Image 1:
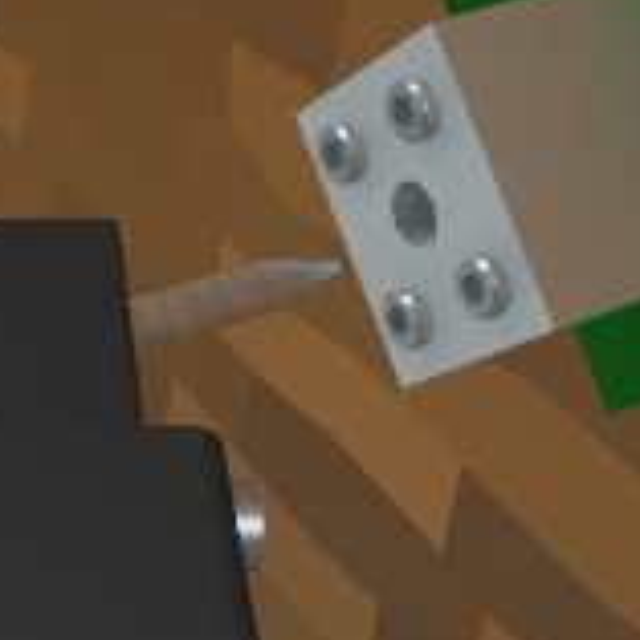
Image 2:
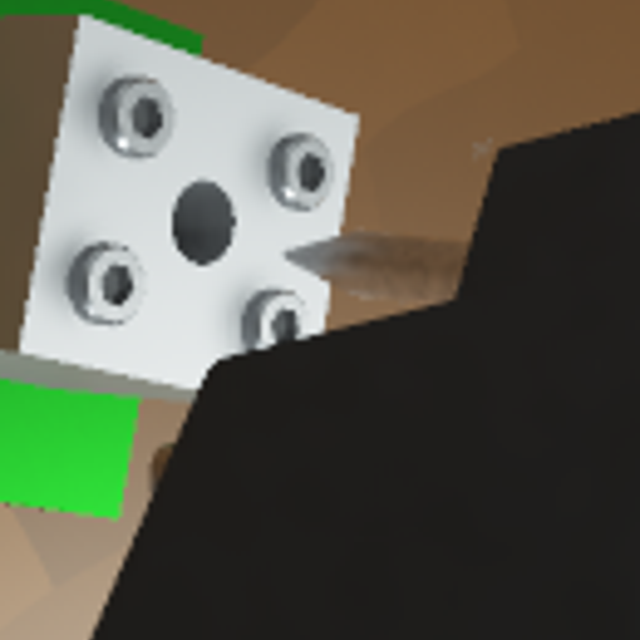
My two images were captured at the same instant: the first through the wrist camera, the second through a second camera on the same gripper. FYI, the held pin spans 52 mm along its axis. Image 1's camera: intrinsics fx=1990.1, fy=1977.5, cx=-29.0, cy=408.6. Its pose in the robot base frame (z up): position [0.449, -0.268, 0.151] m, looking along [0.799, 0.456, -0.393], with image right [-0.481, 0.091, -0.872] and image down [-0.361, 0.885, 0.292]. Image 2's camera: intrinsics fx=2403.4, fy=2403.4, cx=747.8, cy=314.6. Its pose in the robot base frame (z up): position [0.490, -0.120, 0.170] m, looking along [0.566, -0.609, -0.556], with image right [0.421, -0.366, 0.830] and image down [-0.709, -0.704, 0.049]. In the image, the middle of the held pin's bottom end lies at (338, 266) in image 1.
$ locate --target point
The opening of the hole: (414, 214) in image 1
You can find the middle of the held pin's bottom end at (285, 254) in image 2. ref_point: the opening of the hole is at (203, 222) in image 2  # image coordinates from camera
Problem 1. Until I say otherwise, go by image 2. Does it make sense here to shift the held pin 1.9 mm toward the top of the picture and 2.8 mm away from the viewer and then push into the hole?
Not yet. Swing the held pin's back end 2.6 deg toward the top of the picture, pivoting on its tip. Then make that move, and slide it straight in.
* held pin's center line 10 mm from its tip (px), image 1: (240, 295)
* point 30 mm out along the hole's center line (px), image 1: (117, 309)
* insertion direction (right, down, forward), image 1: [0.87, -0.29, 0.39]
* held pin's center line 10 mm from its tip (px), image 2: (401, 267)
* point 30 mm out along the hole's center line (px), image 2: (545, 236)
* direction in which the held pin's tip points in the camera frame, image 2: [-0.83, -0.10, 0.54]
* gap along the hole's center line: 10.7 mm
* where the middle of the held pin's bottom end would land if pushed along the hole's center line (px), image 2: (171, 249)
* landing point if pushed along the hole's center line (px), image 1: (440, 232)
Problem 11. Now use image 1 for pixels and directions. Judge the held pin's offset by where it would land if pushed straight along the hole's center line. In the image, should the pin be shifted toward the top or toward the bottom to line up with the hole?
Toward the top
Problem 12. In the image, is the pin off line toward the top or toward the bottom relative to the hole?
Toward the bottom
